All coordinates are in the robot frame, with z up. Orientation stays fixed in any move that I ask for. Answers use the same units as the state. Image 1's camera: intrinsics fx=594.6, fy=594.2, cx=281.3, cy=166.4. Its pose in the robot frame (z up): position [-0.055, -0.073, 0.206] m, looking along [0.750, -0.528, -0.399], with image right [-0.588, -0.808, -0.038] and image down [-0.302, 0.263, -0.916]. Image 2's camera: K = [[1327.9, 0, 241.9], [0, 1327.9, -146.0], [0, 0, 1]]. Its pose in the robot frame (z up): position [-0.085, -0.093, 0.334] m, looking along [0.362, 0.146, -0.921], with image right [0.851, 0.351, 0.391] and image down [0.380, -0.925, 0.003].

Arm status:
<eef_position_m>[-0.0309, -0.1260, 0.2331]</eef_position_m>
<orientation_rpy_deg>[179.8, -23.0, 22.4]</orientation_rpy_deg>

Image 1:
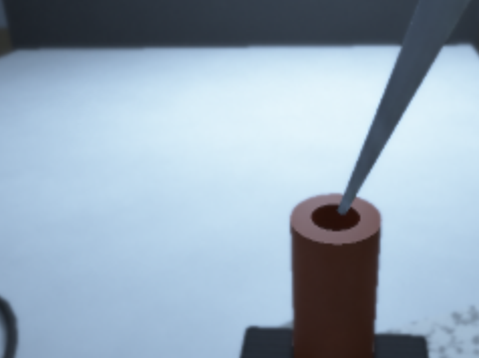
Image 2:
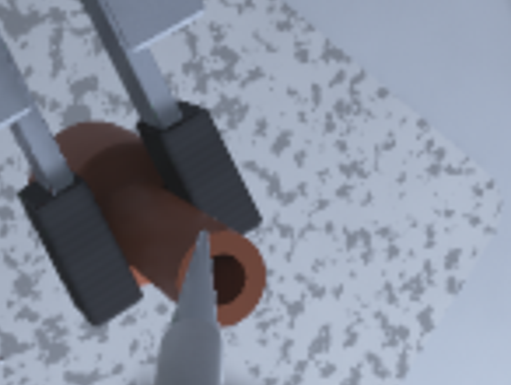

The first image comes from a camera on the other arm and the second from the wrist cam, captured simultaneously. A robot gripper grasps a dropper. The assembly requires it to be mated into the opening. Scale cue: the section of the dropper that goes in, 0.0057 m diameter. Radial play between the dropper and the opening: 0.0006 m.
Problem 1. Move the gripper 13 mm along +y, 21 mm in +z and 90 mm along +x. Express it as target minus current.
[0.0900, 0.0130, 0.0210]
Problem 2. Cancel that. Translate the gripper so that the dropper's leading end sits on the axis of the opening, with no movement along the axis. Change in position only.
[0.0074, -0.0055, 0.0008]
